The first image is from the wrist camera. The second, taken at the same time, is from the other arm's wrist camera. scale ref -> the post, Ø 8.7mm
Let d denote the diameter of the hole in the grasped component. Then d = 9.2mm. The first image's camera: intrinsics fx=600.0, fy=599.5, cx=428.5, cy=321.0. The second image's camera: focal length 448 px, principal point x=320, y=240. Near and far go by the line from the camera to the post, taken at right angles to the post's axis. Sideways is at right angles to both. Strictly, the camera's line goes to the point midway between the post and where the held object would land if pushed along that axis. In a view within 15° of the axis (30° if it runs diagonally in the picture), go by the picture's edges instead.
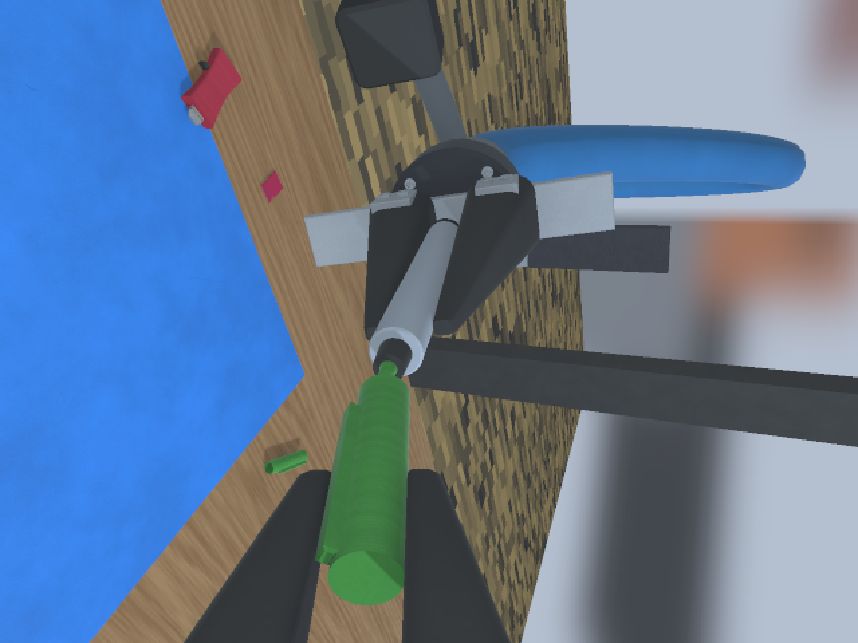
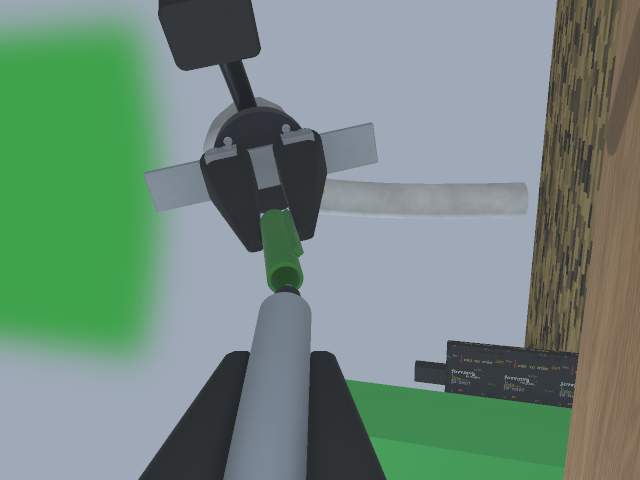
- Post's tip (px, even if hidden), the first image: x=383, y=379
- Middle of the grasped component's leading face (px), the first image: x=384, y=395
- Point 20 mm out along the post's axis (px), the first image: x=361, y=430
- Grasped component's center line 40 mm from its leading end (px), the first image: x=371, y=530
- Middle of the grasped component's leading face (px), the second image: x=285, y=279
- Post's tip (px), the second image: x=288, y=287
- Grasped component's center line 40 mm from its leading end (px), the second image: x=275, y=231
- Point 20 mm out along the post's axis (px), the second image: x=292, y=256
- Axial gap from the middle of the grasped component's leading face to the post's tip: 5.8 mm
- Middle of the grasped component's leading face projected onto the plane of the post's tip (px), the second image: x=284, y=289
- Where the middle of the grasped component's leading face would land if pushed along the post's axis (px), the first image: x=389, y=381

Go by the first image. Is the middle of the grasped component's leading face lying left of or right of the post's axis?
Right

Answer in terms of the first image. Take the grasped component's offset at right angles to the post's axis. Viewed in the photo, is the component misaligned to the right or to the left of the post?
Right

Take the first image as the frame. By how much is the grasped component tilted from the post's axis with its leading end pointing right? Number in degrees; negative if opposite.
-9

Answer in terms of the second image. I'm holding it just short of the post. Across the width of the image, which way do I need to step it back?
To the right.

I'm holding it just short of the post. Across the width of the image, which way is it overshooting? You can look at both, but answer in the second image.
To the left.

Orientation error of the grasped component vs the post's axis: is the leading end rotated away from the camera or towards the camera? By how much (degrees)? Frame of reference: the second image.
Towards, 3°

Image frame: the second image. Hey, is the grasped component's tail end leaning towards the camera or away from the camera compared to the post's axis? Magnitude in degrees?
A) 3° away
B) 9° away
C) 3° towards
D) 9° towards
A

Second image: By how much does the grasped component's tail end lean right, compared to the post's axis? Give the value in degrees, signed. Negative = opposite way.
-9

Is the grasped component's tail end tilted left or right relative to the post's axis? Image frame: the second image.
Left
